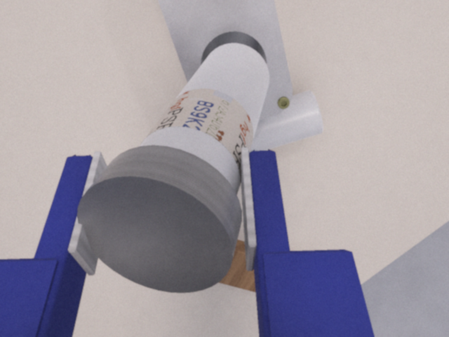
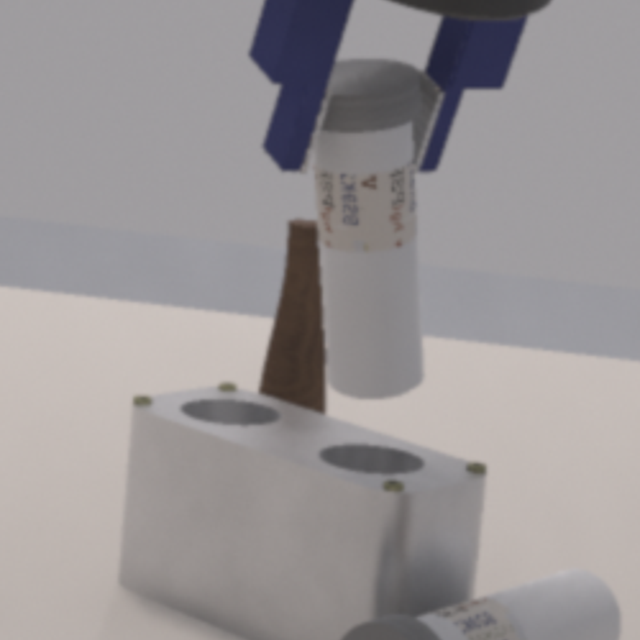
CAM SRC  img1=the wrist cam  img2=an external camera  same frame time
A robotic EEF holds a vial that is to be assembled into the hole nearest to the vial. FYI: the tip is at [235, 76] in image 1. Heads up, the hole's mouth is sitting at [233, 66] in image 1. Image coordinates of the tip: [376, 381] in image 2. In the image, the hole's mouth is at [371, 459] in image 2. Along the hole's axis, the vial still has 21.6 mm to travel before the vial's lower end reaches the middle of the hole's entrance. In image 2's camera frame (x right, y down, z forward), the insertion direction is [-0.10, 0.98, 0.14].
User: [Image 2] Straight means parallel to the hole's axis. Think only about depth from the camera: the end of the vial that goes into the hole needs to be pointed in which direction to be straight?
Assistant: Toward the camera

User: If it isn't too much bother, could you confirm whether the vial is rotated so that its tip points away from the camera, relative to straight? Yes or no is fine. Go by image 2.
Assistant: Yes

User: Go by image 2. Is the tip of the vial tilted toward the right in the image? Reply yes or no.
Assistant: yes

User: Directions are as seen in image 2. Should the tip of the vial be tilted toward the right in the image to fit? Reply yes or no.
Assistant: no

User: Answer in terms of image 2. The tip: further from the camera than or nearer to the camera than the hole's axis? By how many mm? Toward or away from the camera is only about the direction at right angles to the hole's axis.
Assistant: 1 mm further
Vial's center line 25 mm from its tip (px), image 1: [221, 104]
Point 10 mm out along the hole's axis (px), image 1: [234, 72]
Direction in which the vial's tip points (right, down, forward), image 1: [0.21, -0.57, 0.79]
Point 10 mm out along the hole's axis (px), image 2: [375, 423]
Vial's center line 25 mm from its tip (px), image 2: [371, 296]
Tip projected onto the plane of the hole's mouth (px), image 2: [368, 457]
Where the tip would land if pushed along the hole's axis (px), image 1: [233, 63]
